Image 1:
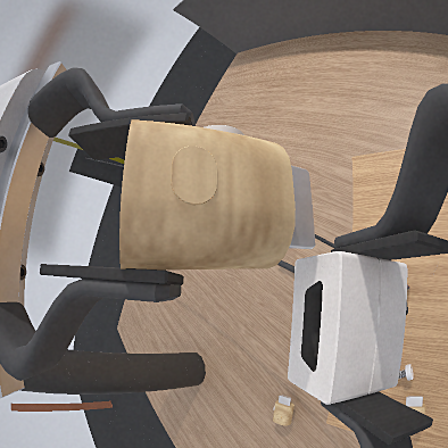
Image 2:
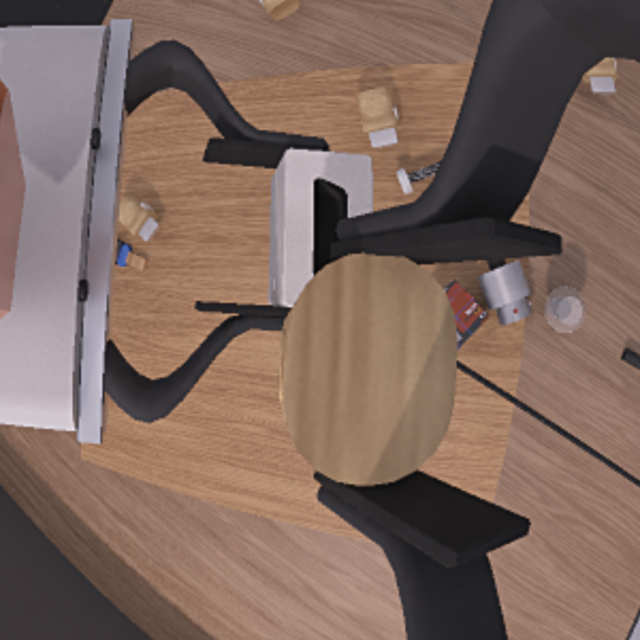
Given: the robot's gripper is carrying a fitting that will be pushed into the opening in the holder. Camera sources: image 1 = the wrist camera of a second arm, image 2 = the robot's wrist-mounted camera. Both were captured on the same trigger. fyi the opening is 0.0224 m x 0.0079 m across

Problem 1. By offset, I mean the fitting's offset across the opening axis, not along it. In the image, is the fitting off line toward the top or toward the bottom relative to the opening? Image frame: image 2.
Toward the bottom
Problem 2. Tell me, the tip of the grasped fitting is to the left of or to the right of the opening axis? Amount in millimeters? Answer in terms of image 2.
Left, 1.1 mm
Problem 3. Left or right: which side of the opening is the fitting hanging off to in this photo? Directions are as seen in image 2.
left
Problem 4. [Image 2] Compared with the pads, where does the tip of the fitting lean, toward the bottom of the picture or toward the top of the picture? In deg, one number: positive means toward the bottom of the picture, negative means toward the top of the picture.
+6
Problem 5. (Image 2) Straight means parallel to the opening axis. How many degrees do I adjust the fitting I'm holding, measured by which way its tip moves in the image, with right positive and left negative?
-7°
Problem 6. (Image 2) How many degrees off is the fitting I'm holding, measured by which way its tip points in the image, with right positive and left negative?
7°
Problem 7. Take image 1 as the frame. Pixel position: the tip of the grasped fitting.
(305, 210)
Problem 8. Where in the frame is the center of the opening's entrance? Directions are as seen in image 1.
(311, 325)
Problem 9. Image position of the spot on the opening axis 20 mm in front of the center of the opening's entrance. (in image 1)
(234, 325)
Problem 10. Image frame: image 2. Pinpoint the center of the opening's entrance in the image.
(330, 227)
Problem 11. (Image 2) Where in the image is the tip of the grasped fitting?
(329, 361)
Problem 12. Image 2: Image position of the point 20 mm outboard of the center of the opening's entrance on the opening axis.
(357, 211)
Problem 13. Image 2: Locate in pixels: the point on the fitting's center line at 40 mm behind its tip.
(369, 369)
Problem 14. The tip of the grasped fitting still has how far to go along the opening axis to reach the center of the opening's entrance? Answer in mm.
2.9 mm
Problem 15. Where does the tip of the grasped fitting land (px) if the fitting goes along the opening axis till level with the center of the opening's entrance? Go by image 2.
(326, 360)
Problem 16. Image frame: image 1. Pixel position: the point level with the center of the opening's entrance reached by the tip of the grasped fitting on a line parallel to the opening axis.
(314, 212)
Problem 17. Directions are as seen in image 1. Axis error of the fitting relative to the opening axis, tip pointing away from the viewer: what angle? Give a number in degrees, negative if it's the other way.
+8
